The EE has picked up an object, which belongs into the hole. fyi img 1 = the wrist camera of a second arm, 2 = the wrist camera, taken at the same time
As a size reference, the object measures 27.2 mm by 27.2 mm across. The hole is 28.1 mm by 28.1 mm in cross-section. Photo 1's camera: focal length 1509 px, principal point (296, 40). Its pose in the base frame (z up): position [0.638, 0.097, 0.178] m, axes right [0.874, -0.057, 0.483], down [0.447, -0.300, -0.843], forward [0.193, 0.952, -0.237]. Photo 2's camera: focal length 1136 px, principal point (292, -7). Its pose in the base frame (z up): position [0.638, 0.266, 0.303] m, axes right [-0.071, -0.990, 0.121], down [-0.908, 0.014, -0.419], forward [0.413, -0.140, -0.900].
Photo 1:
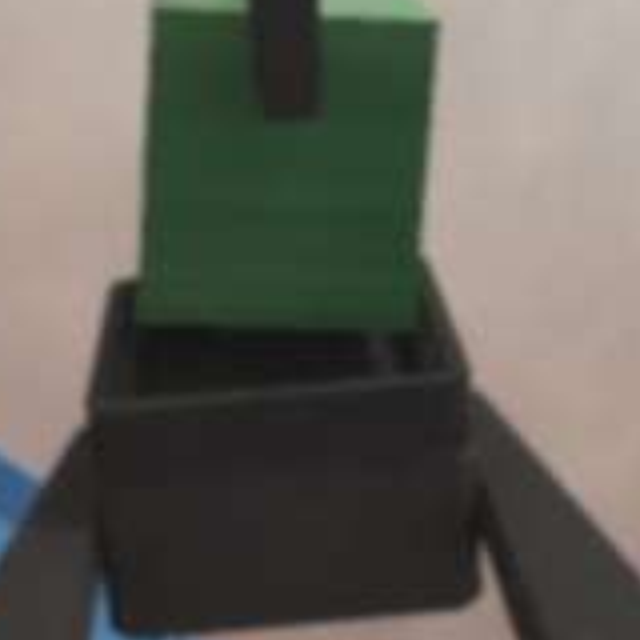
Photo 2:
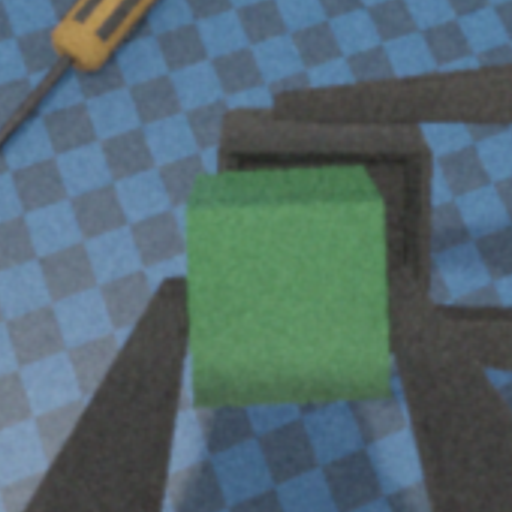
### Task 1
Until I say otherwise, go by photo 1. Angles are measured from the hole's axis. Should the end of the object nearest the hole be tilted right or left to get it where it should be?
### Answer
right
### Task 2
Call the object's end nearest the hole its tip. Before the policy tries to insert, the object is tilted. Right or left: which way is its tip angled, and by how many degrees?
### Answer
Left, 8 degrees
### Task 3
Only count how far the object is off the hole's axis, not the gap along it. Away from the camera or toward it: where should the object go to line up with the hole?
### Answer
Toward it
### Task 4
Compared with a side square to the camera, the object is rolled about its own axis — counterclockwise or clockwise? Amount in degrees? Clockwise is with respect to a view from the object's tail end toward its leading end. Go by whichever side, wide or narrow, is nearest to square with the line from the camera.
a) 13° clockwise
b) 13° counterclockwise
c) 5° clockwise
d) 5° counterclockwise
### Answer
d
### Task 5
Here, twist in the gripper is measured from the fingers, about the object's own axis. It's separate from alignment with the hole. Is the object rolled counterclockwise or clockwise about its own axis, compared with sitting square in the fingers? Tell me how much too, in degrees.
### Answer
0°
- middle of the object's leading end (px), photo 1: (266, 278)
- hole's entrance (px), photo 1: (273, 322)
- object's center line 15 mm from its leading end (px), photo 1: (274, 141)
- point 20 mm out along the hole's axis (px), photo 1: (257, 133)
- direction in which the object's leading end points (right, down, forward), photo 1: [-0.06, 0.98, 0.19]
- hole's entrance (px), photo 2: (323, 245)
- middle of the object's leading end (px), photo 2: (283, 252)
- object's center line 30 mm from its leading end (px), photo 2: (287, 302)
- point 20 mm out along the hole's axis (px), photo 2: (330, 293)
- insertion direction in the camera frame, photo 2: [-0.02, -0.14, 0.99]
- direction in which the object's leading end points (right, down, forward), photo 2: [-0.03, 0.00, 1.00]
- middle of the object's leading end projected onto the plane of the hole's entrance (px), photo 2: (283, 247)
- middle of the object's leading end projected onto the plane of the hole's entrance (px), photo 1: (268, 299)
